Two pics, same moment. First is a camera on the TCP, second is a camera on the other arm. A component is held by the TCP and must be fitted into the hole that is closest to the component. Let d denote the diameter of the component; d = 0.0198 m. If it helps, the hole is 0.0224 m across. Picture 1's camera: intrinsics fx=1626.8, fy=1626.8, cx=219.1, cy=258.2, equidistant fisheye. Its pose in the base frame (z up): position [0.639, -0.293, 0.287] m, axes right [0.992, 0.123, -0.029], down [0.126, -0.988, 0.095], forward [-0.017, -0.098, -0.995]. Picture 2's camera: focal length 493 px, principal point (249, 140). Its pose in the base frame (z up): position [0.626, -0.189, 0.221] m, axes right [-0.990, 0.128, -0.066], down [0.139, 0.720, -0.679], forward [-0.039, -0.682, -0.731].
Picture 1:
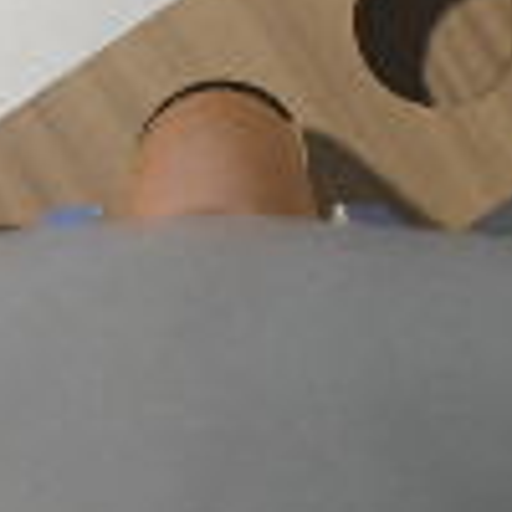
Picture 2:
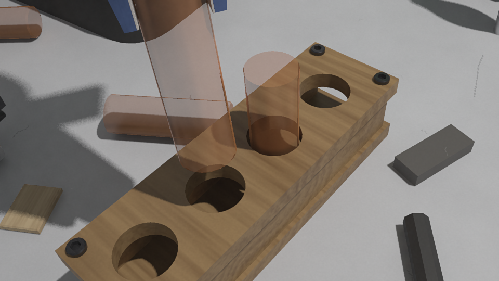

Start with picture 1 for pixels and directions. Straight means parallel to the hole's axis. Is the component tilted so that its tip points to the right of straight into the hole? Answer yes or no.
no

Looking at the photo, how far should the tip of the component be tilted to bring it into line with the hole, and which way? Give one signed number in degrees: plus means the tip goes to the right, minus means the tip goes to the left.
2°

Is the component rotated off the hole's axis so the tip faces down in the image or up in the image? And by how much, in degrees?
Up, 10°

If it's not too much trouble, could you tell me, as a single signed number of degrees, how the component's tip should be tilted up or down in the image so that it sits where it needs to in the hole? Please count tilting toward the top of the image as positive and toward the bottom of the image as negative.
-10°
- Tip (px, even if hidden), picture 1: (219, 171)
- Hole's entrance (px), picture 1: (221, 165)
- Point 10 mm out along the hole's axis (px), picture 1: (219, 168)
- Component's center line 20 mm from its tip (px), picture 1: (219, 210)
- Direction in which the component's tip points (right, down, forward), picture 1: [0.00, -0.26, 0.97]
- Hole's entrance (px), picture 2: (215, 187)
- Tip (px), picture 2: (208, 154)
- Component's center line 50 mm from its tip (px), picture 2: (174, 17)
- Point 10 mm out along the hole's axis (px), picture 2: (212, 170)
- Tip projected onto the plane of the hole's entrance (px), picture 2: (214, 187)
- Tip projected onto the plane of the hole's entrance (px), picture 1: (223, 165)

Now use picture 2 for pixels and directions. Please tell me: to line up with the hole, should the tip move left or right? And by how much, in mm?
Right, 0.3 mm

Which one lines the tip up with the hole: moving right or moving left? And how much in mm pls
Right, 0.3 mm

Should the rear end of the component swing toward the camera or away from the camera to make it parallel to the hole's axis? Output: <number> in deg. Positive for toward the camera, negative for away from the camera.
9
